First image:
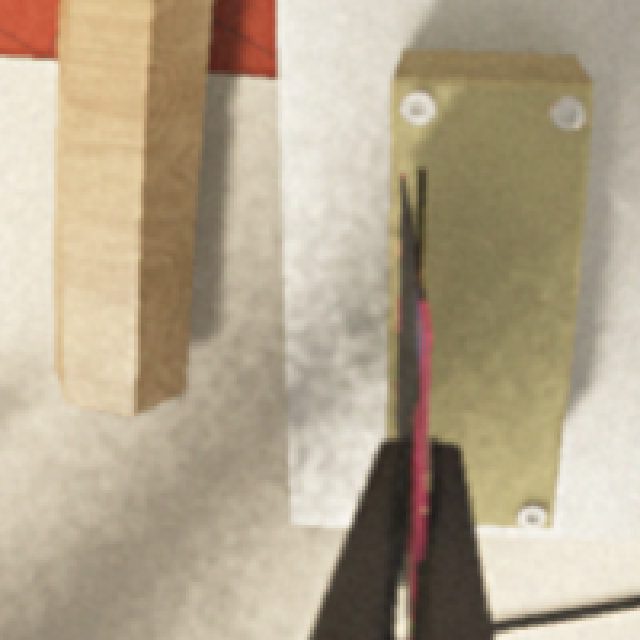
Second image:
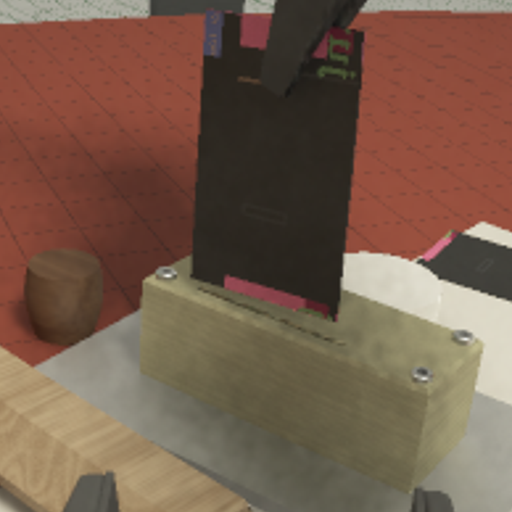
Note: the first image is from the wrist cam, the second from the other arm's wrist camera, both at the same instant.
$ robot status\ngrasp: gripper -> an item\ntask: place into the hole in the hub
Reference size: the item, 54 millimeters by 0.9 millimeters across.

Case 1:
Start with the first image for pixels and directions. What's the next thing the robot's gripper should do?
Swing the item's back end 5.1° left and 4.8° away from the camera, pivoting on its leading end. Shift the item 3.8 mm right and 0.6 mm away from the camera. Then push it straight in.
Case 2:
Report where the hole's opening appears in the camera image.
(419, 294)
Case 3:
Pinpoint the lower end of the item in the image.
(399, 301)
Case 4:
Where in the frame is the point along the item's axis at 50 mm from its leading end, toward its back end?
(409, 407)
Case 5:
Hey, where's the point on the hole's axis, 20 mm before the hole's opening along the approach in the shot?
(413, 334)
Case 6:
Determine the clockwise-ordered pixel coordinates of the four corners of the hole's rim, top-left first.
(418, 174), (425, 174), (418, 403), (412, 403)
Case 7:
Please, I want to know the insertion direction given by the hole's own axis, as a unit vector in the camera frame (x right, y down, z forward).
[0.11, -0.36, 0.93]
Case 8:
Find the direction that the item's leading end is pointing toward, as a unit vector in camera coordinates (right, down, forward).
[0.01, -0.29, 0.96]
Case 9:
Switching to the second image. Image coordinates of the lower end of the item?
(261, 299)
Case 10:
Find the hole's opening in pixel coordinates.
(268, 315)
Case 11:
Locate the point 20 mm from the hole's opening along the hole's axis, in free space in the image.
(274, 257)
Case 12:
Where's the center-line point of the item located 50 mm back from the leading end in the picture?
(273, 140)
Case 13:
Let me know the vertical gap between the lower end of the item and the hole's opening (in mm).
6.7 mm
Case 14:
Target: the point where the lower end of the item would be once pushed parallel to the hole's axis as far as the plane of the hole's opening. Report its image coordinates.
(259, 318)
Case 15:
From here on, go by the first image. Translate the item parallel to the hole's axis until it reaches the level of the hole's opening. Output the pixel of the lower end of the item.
(401, 289)
